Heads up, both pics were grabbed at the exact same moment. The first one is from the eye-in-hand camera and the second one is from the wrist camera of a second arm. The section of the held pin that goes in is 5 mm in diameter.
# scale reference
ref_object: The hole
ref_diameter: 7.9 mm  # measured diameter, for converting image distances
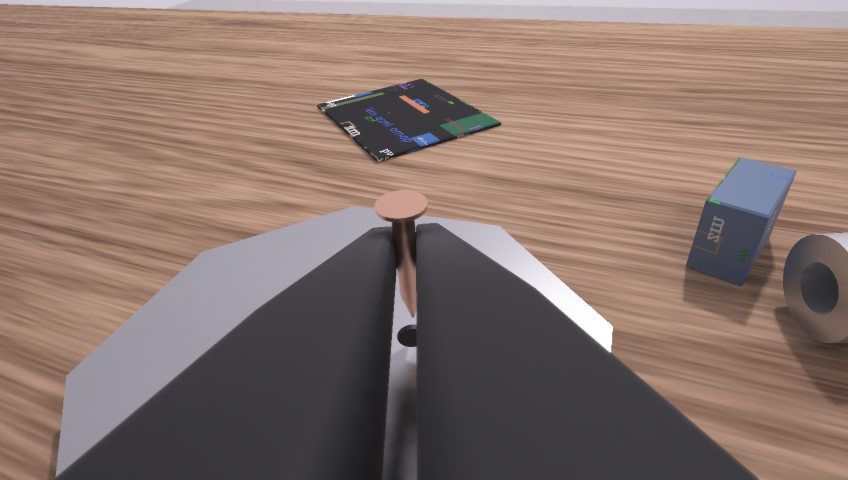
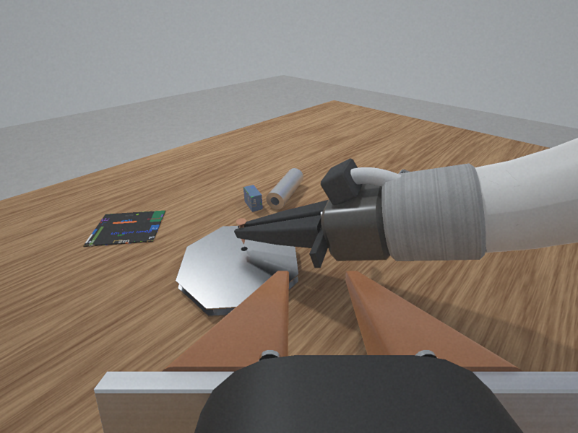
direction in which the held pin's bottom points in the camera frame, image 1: [0.06, 0.80, 0.60]
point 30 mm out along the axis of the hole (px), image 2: (241, 228)
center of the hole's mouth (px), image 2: (244, 248)
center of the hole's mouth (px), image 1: (412, 335)
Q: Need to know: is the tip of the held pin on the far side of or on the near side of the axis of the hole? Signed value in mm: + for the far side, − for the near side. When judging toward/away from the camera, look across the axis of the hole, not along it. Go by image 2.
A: 0.6
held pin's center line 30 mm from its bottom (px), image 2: (241, 223)
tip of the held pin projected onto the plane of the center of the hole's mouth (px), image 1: (415, 334)
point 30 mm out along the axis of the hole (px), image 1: (401, 239)
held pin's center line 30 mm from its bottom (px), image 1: (402, 213)
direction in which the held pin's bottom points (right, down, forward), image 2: [0.00, 0.83, 0.56]
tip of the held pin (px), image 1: (413, 316)
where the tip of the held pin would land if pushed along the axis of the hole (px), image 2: (244, 248)
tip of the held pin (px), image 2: (243, 244)
